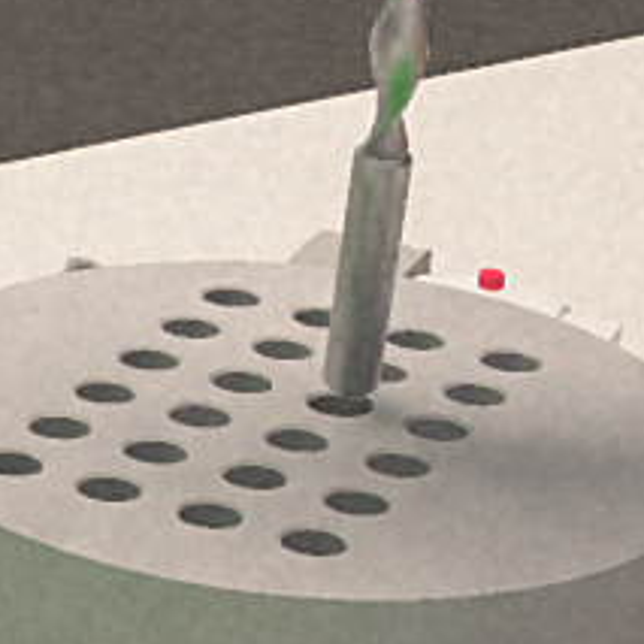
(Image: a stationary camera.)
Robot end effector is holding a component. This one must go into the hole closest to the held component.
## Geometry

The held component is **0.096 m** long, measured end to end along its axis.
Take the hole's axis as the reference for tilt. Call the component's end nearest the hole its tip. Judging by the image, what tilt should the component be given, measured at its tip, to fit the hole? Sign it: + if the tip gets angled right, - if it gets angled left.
3°
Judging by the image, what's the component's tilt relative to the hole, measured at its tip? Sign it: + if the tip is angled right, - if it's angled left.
-3°
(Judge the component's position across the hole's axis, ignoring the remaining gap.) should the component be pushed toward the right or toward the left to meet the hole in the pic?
toward the left
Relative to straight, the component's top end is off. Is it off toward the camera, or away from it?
toward
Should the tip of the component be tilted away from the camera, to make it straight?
No
